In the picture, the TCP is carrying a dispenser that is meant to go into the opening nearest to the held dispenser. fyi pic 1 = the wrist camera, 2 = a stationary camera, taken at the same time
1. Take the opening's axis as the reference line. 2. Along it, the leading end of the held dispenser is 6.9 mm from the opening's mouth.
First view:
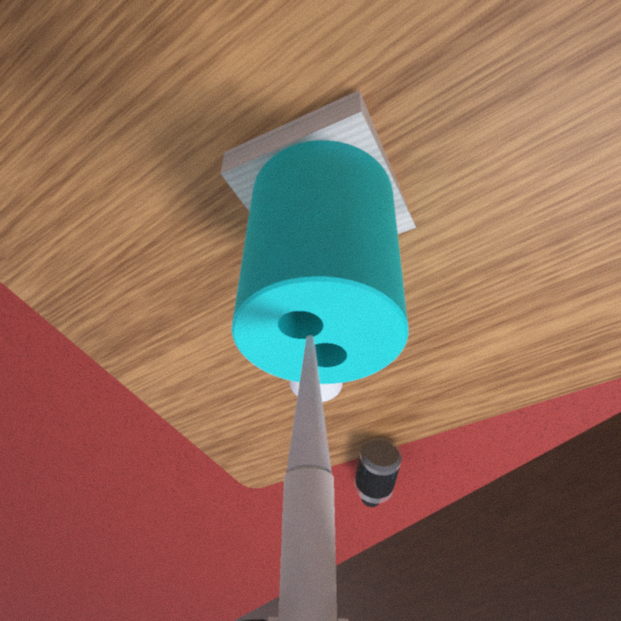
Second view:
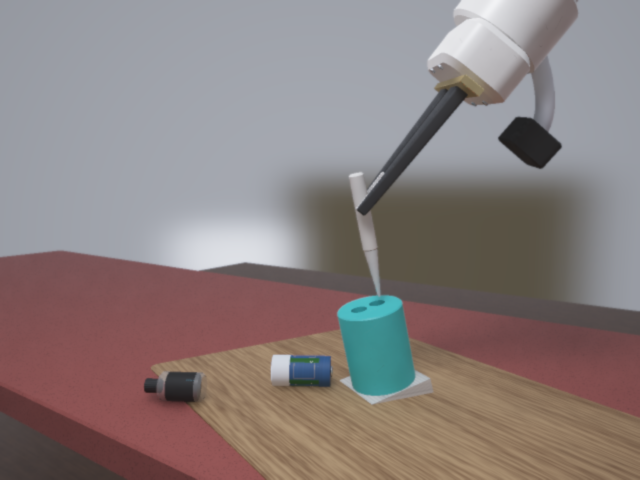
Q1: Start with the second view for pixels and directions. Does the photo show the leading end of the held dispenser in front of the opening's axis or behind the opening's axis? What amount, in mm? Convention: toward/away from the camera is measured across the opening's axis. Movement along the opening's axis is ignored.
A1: In front, 3.0 mm

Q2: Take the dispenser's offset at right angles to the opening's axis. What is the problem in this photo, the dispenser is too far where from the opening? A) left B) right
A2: B

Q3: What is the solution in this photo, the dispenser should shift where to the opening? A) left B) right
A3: A

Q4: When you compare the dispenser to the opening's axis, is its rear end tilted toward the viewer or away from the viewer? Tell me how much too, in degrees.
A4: Toward, 1°
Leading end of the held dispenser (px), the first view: (310, 337)
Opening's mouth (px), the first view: (300, 325)
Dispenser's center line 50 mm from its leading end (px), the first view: (308, 513)
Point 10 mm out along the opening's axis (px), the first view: (299, 352)
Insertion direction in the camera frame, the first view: [0.03, -0.77, 0.64]
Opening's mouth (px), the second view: (376, 303)
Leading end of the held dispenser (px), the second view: (379, 295)
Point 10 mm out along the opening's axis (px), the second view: (374, 291)
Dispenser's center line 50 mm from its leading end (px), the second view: (368, 238)
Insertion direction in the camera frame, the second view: [0.20, 0.96, 0.21]
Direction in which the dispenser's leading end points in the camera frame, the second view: [0.20, 0.95, 0.23]
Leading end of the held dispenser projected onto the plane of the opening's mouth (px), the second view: (380, 303)
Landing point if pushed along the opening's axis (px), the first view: (310, 319)

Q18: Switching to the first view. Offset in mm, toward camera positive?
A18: 3.2 mm
